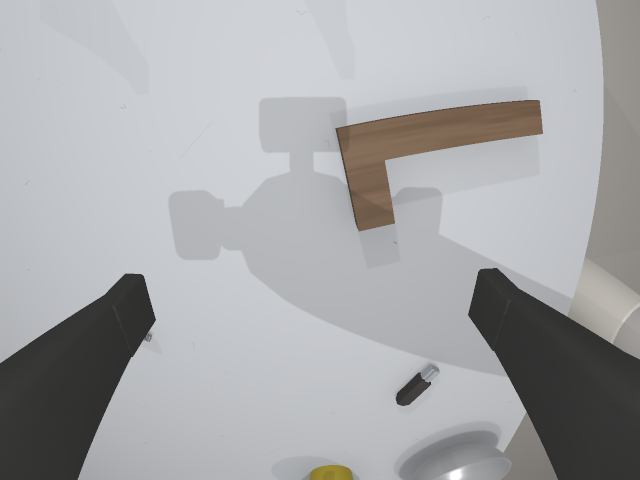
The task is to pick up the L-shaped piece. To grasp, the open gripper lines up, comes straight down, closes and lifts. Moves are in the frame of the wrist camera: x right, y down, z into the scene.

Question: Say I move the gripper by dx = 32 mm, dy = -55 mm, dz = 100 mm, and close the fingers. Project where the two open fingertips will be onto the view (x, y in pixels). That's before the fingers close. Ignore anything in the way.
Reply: [280, 182] and [447, 184]

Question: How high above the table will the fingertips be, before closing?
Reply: 19 mm

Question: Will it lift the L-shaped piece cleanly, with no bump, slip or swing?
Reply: No.
